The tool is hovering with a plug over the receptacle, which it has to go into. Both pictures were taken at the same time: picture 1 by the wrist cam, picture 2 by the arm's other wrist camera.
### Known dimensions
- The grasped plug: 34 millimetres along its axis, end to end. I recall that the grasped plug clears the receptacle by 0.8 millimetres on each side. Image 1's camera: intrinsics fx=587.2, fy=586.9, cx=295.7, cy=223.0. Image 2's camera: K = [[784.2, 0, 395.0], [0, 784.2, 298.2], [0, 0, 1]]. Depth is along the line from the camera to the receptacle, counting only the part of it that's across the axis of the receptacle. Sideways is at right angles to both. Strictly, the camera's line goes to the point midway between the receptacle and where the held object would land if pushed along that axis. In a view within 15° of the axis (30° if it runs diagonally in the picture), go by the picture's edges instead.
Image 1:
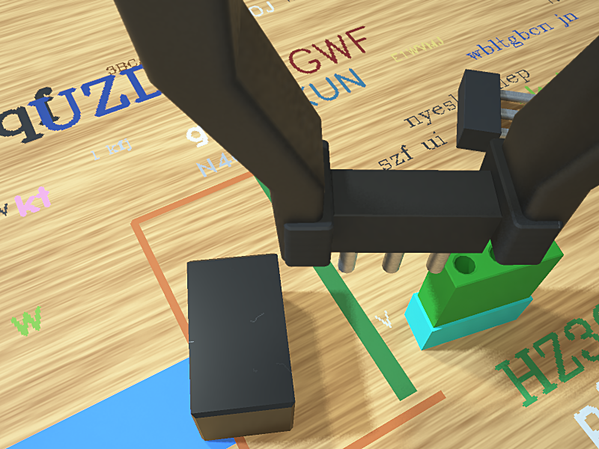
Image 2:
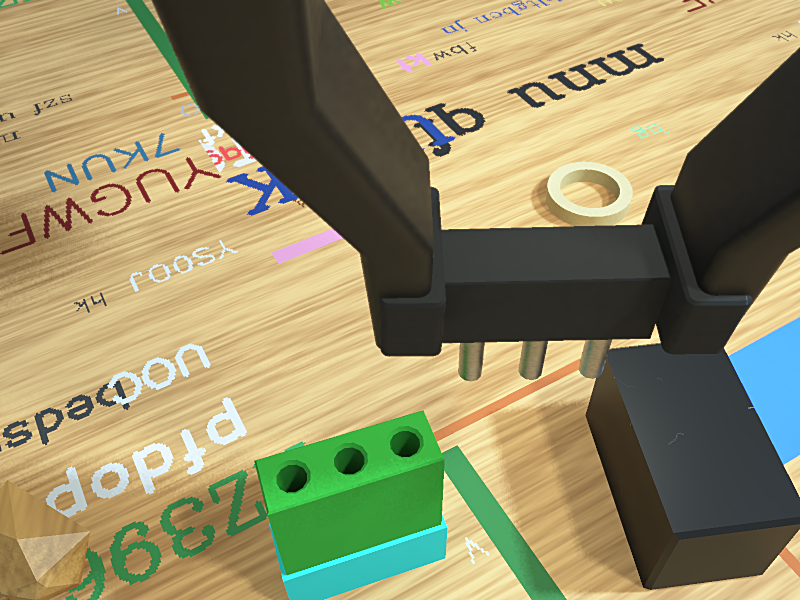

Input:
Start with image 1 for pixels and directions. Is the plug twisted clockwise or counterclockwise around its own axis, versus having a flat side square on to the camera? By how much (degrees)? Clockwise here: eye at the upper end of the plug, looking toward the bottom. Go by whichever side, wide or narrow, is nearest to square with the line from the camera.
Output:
Counterclockwise, 21°

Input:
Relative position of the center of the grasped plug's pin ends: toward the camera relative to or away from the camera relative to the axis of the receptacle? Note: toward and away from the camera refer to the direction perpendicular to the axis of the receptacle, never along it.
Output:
Toward

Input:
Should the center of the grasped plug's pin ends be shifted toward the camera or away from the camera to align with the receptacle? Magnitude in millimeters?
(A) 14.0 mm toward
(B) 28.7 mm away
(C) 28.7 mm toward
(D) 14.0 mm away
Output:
B

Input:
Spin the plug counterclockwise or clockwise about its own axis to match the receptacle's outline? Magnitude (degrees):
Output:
Counterclockwise, 18°

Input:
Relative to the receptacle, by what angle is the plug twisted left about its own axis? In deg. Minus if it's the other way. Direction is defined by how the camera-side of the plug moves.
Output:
18

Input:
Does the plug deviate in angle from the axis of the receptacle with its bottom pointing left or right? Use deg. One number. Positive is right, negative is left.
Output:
0

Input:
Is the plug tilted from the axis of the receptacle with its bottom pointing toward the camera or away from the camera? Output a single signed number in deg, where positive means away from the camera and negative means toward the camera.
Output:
0
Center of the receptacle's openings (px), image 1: (501, 252)
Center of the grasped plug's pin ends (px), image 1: (390, 265)
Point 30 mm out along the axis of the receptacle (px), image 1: (538, 194)
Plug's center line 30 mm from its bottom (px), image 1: (411, 201)
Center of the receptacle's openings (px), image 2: (349, 459)
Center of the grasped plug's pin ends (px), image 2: (530, 370)
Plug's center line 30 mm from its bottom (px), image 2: (549, 267)
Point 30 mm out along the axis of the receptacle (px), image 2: (337, 371)
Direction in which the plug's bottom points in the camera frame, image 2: [0.02, 0.66, 0.76]
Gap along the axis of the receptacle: 12.9 mm
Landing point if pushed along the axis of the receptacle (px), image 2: (523, 406)
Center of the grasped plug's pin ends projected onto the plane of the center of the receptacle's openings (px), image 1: (383, 287)

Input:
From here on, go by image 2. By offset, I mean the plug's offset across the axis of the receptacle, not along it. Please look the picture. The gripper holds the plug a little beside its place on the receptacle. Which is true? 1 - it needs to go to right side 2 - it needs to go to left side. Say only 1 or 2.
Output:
2

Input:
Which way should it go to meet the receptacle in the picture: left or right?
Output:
Left
